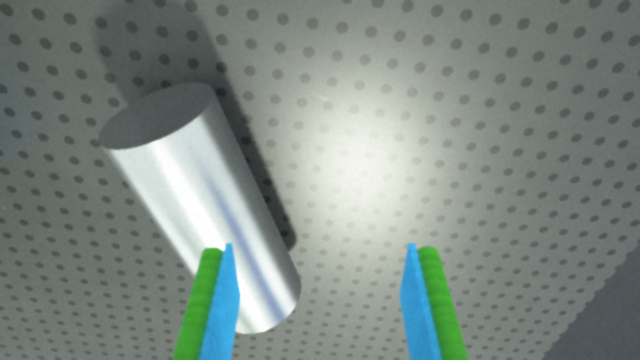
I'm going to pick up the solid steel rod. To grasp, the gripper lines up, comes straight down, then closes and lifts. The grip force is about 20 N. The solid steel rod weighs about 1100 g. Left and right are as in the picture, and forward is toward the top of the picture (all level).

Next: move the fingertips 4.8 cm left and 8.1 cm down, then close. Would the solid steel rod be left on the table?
Yes.

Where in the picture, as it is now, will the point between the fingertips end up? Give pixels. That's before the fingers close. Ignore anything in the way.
(186, 94)

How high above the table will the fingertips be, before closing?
1.0 cm
